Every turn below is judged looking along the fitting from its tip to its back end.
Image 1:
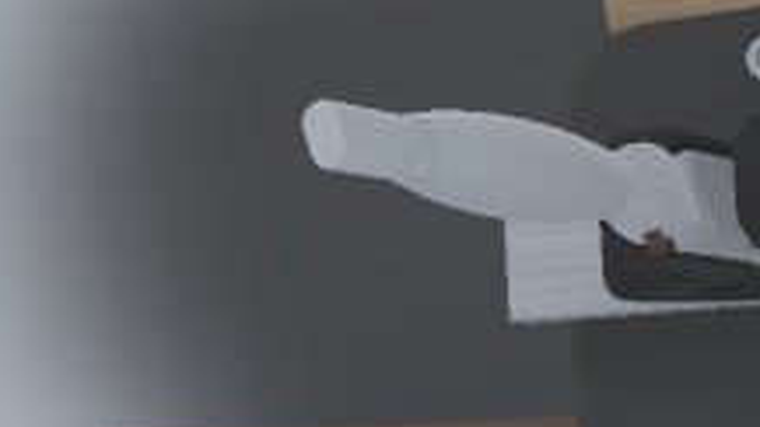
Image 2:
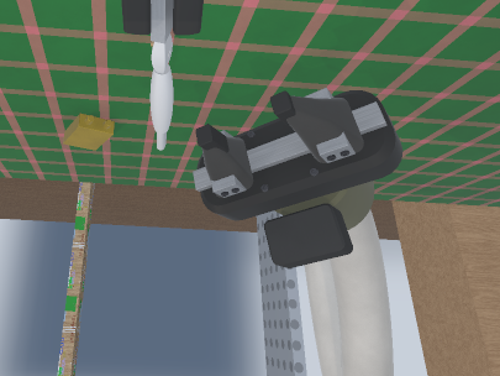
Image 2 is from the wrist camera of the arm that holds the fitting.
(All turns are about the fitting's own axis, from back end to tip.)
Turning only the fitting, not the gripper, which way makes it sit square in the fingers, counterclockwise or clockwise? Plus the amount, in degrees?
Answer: 17.5° clockwise

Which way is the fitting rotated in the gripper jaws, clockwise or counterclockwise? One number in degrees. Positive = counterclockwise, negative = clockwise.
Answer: 17.5
